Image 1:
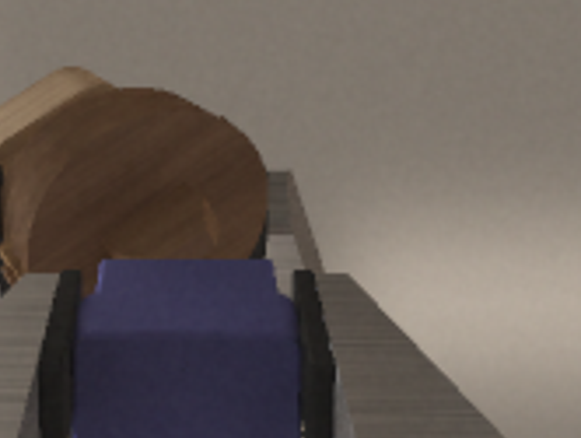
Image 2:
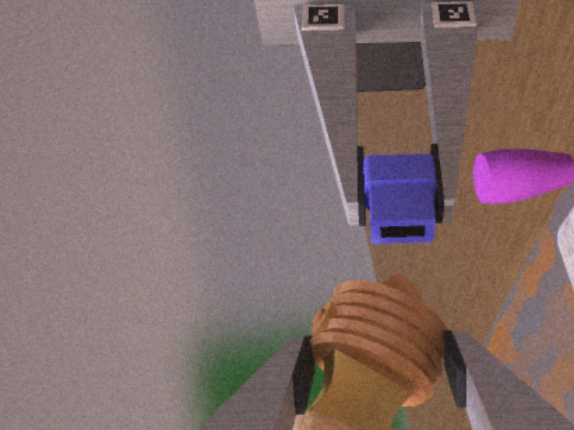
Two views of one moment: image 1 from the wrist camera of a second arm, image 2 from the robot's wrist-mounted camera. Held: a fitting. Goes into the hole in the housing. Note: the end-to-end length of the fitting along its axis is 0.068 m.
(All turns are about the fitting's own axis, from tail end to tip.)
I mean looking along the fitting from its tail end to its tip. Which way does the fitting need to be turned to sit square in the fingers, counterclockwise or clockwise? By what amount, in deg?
29.1 degrees counterclockwise
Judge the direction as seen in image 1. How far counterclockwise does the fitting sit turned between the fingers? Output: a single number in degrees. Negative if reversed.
29.1
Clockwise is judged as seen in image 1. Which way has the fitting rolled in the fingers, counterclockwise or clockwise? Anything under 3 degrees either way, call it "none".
counterclockwise
